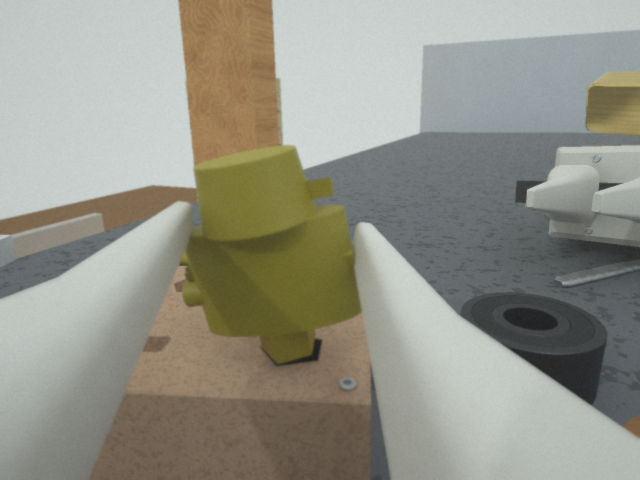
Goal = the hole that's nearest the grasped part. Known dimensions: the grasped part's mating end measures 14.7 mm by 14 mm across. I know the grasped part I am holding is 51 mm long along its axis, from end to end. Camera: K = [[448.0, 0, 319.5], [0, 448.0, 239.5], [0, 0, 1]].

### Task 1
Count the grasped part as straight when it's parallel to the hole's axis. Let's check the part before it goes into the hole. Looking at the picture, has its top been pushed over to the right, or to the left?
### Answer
Left
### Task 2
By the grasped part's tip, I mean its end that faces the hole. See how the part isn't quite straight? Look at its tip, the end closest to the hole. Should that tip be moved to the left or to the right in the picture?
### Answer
Left
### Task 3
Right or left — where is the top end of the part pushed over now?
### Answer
It is pushed over to the left.
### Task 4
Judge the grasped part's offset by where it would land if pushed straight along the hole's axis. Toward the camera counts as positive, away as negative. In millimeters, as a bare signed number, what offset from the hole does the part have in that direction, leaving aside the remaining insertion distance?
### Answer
5
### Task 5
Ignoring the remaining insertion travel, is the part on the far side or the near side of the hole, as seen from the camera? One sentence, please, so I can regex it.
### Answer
It is on the near side.
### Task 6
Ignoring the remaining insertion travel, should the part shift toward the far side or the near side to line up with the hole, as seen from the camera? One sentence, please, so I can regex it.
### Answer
It should shift toward the far side.
